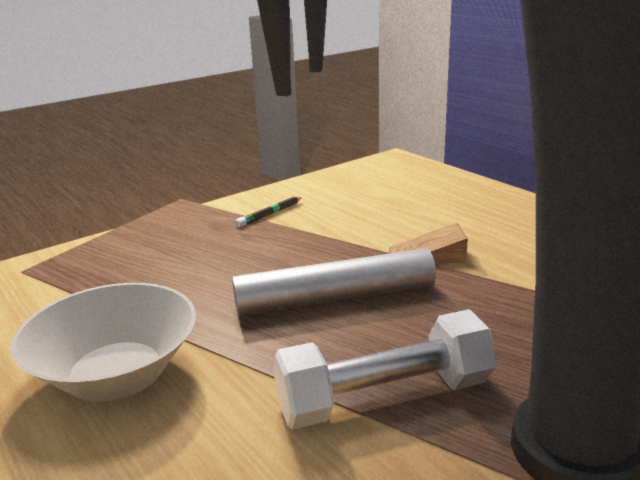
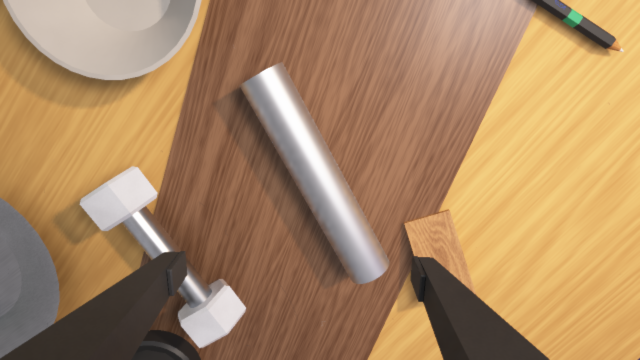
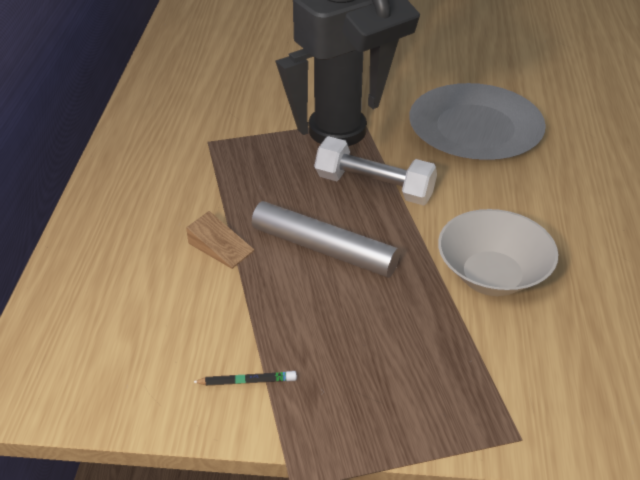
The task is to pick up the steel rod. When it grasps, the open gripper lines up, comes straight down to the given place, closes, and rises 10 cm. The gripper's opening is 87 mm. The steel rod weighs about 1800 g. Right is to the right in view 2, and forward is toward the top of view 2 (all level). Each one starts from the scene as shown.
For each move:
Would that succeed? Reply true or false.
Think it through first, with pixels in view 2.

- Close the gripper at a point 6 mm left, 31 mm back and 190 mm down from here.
Open fingertips: (257, 188) and (359, 190)
Their height above the table: 25 mm
Way in: clear.
The fingers overlap it by 14 mm from their tips.
They meet a corner or a slope.
That's too steep for friction to hold.
Answer: false

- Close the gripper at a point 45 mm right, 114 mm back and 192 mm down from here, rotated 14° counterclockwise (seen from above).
Open fingertips: (318, 285) and (411, 266)
Their height above the table: 23 mm
Way in: clear.
The fingers overlap it by 16 mm from their tips.
They meet a corner or a slope.
That's too steep for friction to hold.
Answer: false
